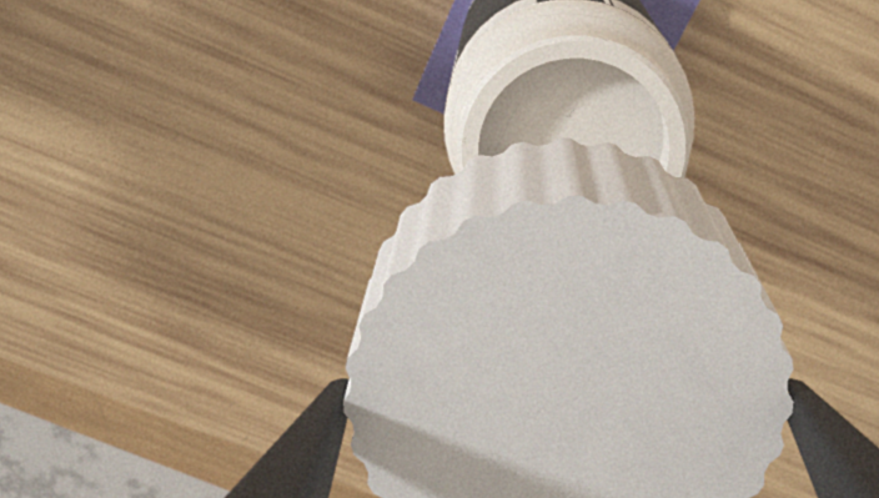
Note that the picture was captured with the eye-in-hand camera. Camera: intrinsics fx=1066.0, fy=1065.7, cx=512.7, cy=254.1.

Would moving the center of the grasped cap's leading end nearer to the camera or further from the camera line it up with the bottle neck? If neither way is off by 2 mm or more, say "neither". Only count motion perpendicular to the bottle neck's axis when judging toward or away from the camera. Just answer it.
neither

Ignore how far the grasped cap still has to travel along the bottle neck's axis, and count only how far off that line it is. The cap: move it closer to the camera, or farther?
Closer

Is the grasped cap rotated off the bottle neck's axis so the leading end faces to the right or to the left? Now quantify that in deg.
0°
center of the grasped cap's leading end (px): [559, 324]
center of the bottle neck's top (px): [573, 152]
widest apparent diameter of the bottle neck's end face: 224 px
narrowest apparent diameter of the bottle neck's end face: 212 px
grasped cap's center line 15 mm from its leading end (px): [565, 374]
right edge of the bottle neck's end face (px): [685, 137]
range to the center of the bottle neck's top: 23.2 cm
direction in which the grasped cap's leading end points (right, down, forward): [-0.01, -0.39, 0.92]
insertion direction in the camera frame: [0.00, -0.39, 0.92]
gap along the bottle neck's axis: 78 mm
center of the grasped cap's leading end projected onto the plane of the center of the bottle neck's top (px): [545, 161]
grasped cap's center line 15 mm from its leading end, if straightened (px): [564, 374]
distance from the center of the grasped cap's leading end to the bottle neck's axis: 6 mm
